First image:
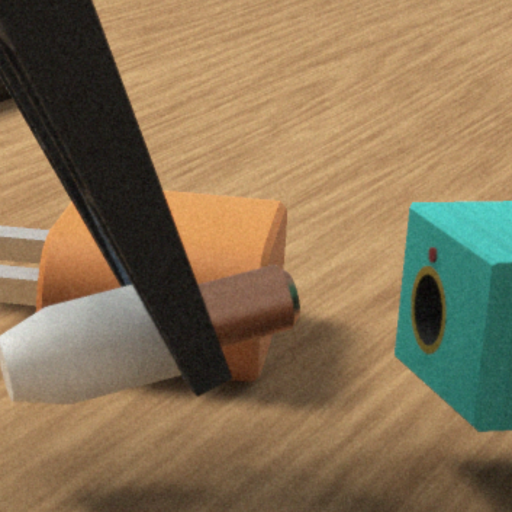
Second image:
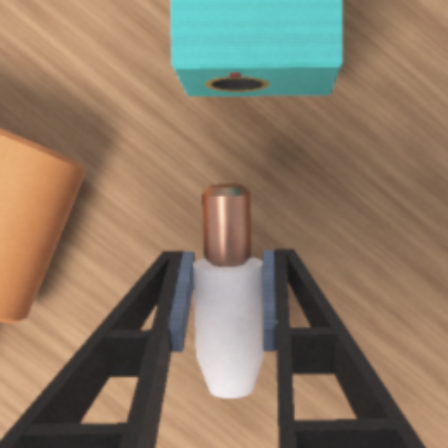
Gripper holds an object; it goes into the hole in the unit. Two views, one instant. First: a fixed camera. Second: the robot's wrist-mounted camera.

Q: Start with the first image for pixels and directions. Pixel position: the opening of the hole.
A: x=428, y=310
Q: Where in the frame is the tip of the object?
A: x=291, y=294
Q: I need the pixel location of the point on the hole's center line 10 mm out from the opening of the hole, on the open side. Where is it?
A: x=355, y=312
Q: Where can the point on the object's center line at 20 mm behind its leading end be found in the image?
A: x=143, y=333
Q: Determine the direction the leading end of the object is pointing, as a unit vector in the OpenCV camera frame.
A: [0.96, -0.25, 0.13]
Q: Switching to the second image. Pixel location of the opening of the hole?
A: x=237, y=84
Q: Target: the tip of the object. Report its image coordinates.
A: x=225, y=185
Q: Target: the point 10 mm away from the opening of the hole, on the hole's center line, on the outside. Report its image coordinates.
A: x=238, y=141
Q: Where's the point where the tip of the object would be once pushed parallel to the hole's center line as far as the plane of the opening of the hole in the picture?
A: x=224, y=81
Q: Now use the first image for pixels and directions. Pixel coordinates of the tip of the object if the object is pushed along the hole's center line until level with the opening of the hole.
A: x=423, y=291
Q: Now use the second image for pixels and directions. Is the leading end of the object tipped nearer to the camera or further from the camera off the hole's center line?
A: Nearer
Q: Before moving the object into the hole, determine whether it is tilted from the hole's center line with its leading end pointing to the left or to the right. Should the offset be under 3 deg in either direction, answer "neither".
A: neither
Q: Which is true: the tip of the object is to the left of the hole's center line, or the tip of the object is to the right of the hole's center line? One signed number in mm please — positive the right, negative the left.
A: -2.3
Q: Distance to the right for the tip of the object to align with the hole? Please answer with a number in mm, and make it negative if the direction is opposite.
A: 2.3
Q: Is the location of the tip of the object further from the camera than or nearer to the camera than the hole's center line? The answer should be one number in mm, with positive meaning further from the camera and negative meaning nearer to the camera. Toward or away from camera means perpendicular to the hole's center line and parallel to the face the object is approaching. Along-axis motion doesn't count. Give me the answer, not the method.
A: -1.8
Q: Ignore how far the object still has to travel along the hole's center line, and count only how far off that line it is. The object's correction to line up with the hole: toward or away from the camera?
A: Away
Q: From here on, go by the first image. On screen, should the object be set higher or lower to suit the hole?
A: lower
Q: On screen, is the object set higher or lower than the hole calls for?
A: higher
